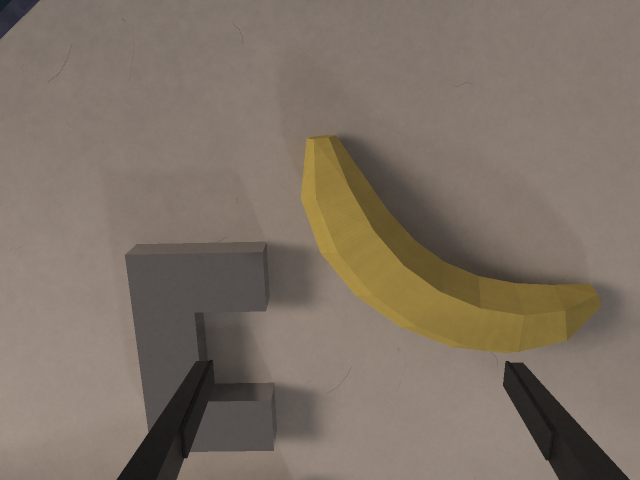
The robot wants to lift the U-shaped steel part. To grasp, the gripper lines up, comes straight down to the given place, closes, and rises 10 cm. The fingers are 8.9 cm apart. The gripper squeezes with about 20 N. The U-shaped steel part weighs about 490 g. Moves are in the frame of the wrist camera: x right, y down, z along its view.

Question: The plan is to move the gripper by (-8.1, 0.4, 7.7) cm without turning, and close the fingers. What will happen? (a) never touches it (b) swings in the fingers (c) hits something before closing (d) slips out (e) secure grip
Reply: e

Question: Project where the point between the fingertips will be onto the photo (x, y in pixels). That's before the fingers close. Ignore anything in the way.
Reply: (166, 339)
